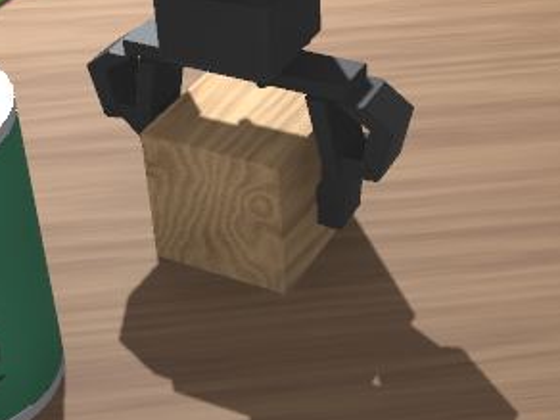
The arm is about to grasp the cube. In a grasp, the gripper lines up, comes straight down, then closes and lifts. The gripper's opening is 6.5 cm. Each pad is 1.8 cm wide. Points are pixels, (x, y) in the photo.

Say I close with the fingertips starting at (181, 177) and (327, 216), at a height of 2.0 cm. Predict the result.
It's held firmly, and lifts cleanly.
